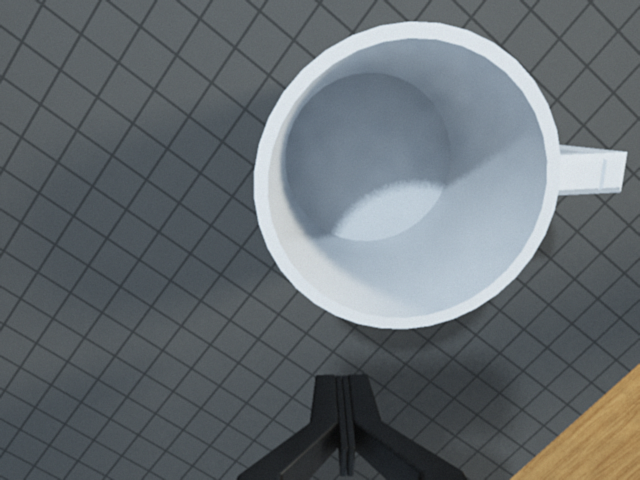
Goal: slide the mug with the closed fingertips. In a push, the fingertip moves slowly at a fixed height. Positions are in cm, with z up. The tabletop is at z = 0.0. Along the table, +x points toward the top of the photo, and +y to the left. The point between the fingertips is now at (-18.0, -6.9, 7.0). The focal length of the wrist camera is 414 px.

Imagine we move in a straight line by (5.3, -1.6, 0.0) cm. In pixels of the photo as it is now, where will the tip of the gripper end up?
(394, 241)

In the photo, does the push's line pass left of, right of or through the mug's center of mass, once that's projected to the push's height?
Through it

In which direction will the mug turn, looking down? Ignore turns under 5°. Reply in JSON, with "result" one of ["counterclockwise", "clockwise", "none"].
{"result": "none"}
